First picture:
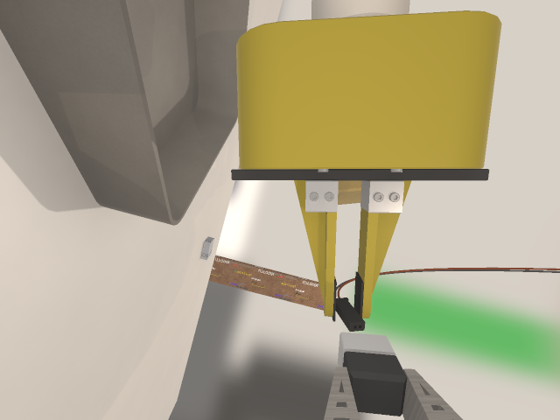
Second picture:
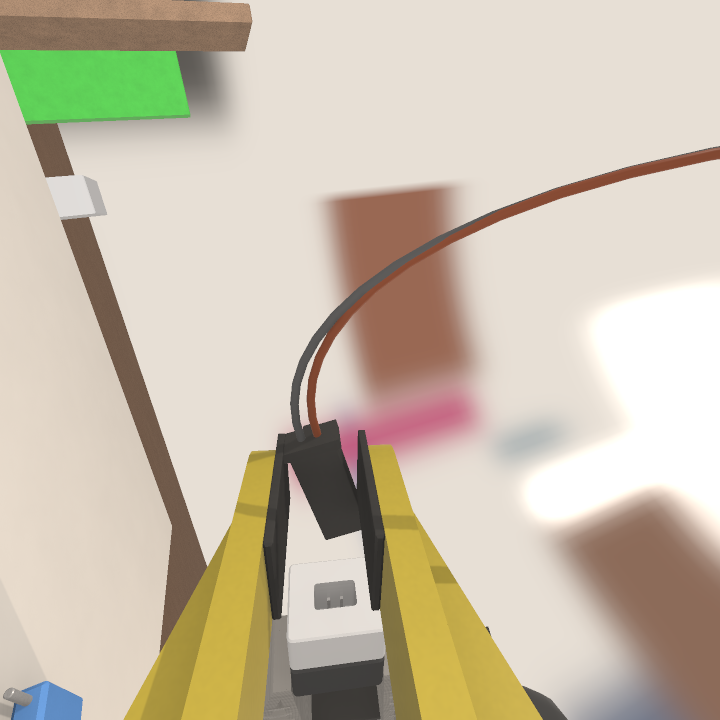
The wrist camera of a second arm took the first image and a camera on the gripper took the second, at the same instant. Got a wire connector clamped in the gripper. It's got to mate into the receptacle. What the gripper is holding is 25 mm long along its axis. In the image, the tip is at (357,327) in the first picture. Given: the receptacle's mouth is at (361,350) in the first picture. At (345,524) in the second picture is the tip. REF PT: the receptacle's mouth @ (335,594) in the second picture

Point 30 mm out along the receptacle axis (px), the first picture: (350,313)
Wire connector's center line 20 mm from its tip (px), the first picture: (342,306)
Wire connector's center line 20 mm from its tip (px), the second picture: (317,455)
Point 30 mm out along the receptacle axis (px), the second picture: (333,499)
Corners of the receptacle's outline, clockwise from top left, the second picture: (313,583), (354,579), (357,605), (314,610)
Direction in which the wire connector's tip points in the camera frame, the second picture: [0.24, 0.84, 0.48]
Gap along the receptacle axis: 0.0203 m
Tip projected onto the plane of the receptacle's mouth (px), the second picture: (344,584)
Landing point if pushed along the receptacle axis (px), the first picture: (366,354)
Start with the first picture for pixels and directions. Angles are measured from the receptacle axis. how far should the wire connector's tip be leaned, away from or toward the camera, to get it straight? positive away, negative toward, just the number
-6°
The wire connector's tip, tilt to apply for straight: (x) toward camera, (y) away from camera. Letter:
x
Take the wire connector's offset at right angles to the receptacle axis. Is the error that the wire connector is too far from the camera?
Yes
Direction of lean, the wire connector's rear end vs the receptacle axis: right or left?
Left
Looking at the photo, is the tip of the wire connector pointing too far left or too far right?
It's pointing too far right.
